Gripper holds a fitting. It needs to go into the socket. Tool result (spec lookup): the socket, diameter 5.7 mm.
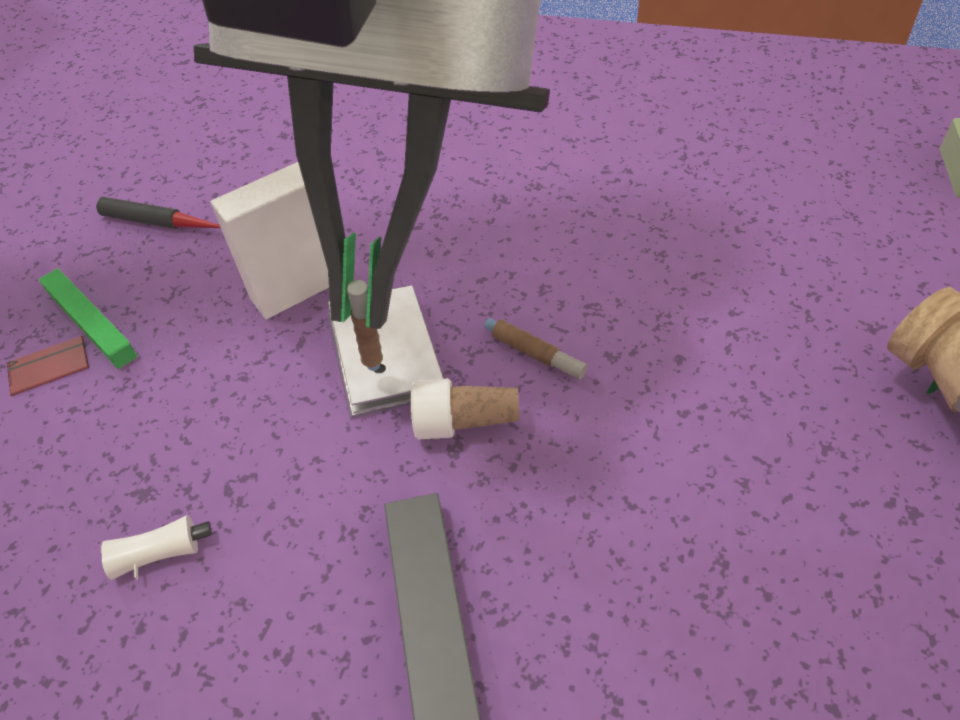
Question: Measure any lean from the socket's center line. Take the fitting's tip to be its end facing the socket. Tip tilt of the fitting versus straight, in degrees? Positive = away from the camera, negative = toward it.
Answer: +5.7°
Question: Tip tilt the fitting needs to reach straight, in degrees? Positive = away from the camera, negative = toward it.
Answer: -5.7°
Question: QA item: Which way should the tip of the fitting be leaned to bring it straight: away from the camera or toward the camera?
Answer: The tip should be leaned 5.7° toward the camera.
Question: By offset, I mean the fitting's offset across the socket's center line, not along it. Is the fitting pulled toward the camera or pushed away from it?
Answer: pulled
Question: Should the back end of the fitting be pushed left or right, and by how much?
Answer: Right, 1.7°
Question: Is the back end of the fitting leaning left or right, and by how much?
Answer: Left, 1.7°
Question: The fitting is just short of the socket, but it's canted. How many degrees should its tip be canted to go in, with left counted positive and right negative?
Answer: +1.7°
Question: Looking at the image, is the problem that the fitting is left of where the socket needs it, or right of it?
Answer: It's left of it.
